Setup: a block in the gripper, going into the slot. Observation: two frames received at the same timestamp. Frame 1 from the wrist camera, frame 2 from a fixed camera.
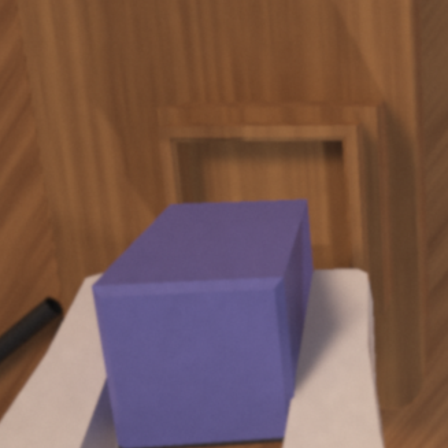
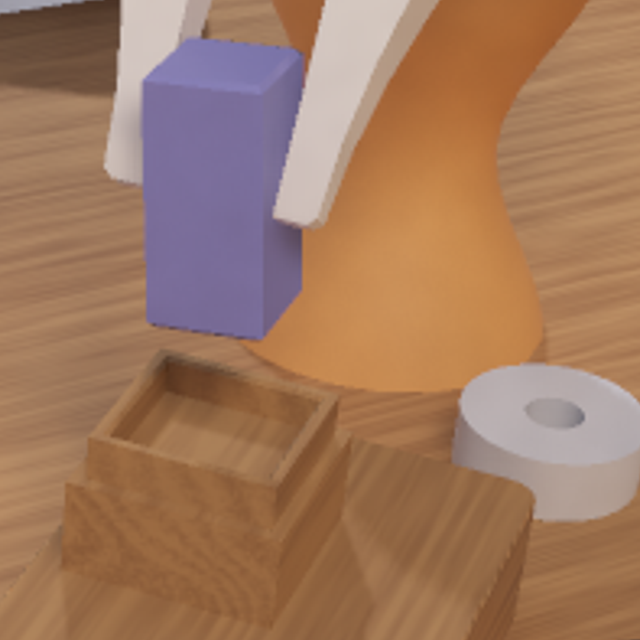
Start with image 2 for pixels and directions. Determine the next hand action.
Tilt the block's tail end 6° right and 4° towards the camera, pivoting on its tip. Move the block 2.3 mm towards the camera. Then push it straight in.

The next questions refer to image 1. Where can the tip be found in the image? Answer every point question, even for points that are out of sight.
(247, 263)

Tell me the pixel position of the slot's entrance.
(265, 223)

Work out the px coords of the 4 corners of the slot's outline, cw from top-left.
(174, 142), (341, 140), (350, 300), (192, 302)

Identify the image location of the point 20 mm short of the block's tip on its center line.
(222, 318)

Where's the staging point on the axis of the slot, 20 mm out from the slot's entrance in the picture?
(225, 257)

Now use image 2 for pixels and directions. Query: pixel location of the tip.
(225, 312)

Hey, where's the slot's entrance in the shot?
(216, 415)

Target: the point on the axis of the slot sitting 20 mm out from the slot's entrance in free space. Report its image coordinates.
(229, 280)

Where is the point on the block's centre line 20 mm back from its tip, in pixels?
(223, 165)

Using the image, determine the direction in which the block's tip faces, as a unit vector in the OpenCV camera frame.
[0.01, 0.84, 0.54]

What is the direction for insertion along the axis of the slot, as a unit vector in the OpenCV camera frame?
[-0.08, 0.79, 0.60]

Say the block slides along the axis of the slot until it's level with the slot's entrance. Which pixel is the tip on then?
(216, 406)

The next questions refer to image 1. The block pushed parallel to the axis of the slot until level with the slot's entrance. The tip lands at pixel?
(272, 239)
